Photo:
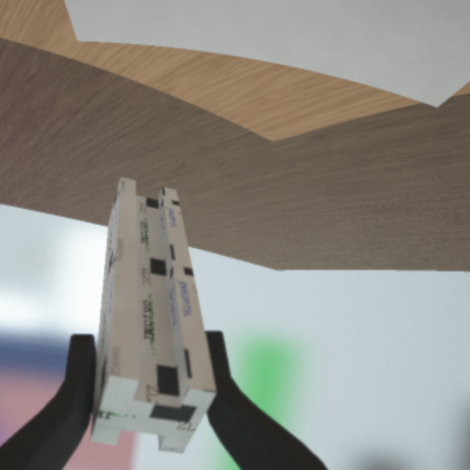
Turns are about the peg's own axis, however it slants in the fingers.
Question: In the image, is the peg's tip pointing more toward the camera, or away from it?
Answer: away
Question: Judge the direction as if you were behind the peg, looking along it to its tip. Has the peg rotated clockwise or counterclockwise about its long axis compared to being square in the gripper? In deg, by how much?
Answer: clockwise, 16°
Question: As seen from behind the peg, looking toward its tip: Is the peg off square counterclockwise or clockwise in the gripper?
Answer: clockwise
